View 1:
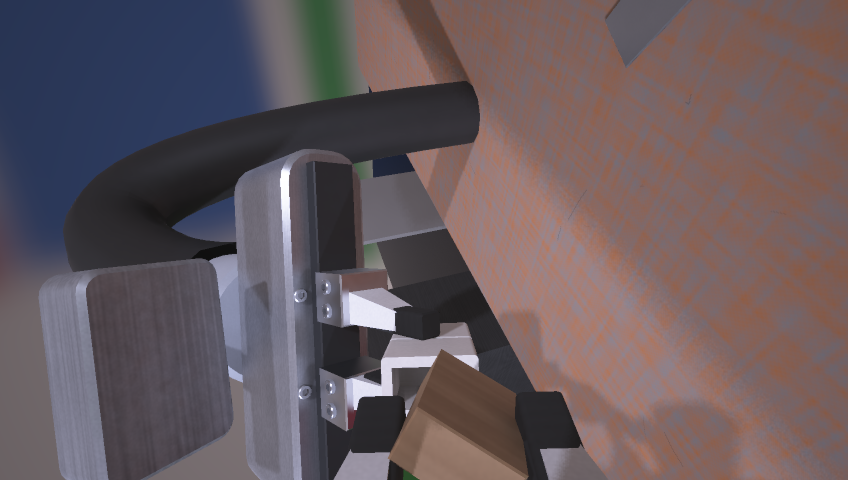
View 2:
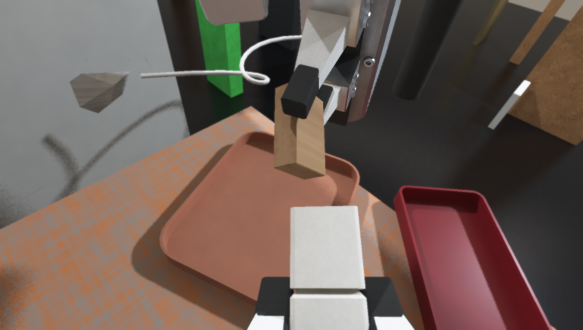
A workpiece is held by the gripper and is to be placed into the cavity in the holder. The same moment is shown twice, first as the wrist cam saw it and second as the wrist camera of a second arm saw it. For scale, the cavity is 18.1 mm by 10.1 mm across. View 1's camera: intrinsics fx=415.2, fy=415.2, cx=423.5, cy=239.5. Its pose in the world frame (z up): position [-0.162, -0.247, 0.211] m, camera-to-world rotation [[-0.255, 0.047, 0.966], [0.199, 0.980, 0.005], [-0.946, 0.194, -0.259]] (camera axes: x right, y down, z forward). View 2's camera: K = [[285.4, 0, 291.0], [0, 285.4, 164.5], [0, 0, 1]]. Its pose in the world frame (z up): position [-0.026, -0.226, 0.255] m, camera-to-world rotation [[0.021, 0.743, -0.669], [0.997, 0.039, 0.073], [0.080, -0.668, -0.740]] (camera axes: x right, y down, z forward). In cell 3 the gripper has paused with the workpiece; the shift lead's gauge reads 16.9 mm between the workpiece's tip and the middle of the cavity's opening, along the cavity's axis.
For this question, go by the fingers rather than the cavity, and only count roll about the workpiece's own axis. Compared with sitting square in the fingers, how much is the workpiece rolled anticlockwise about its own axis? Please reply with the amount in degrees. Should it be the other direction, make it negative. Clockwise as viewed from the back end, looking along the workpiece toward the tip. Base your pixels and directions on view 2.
-31.5
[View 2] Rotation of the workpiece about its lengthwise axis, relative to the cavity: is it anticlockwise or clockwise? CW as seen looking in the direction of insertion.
Clockwise
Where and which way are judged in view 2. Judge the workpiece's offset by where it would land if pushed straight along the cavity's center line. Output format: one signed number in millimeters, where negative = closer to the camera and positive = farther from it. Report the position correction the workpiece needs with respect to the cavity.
-7.9
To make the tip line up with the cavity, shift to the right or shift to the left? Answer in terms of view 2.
Right
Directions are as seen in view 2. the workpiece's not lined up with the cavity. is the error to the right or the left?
to the left
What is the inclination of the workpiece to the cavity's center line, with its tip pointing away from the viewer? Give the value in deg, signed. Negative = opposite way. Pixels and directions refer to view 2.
7.3
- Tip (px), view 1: [467, 388]
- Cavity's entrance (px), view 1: [430, 388]
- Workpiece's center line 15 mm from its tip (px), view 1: [462, 423]
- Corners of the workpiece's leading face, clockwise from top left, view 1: [441, 348], [515, 393], [494, 429], [421, 384]
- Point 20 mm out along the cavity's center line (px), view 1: [428, 426]
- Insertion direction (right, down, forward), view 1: [0.03, -0.01, 1.00]
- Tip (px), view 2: [300, 172]
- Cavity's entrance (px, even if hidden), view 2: [322, 219]
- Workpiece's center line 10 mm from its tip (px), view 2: [300, 142]
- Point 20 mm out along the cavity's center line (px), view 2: [319, 151]
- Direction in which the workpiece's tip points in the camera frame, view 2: [0.00, 0.95, -0.30]
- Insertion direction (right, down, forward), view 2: [0.00, 0.91, -0.42]
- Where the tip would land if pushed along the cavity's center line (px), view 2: [301, 226]
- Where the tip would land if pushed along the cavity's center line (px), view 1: [462, 362]
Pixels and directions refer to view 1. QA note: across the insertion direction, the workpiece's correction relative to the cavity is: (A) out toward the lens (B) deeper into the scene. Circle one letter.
B
